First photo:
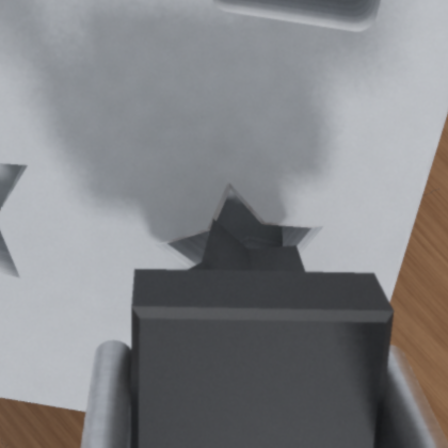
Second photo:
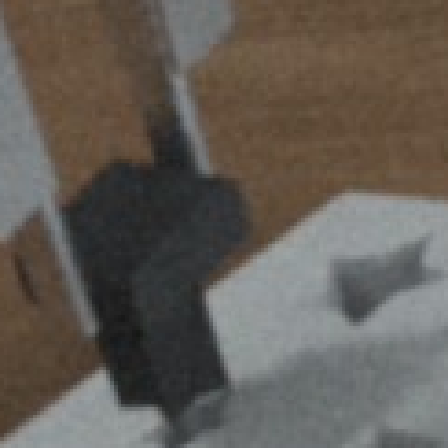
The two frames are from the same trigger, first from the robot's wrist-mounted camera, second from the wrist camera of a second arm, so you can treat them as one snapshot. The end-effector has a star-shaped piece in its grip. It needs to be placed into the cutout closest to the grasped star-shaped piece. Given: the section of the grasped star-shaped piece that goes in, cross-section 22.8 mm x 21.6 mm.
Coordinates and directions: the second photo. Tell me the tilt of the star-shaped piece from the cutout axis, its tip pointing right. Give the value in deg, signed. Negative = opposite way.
-2

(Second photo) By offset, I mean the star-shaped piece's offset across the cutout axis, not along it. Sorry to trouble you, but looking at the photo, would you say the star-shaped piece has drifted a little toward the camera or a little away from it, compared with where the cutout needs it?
away

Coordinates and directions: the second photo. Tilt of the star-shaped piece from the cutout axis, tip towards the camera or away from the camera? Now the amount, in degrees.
10° away

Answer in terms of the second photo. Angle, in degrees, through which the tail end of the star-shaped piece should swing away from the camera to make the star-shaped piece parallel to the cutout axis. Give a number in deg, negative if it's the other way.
+10

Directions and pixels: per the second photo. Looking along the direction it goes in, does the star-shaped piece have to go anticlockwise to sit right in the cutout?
No

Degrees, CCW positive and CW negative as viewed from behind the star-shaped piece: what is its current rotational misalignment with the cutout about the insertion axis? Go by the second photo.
7°

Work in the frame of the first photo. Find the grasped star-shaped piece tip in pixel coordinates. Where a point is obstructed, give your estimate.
[233, 284]

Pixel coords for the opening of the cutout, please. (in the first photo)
[241, 258]

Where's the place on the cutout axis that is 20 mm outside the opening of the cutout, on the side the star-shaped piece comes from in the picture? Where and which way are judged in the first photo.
[239, 331]

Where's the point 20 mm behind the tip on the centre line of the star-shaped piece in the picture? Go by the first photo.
[243, 345]

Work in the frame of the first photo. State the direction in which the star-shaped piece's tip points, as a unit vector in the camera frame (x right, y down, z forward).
[0.01, -0.33, 0.94]

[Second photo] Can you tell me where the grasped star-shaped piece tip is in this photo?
[176, 386]

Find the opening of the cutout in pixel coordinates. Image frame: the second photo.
[185, 419]

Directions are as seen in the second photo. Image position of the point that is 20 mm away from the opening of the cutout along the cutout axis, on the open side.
[153, 332]

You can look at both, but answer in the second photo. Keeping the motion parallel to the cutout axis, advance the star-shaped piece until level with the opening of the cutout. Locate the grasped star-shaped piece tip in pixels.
[186, 416]

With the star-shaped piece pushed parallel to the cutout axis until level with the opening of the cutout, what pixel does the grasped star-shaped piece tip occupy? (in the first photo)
[234, 261]
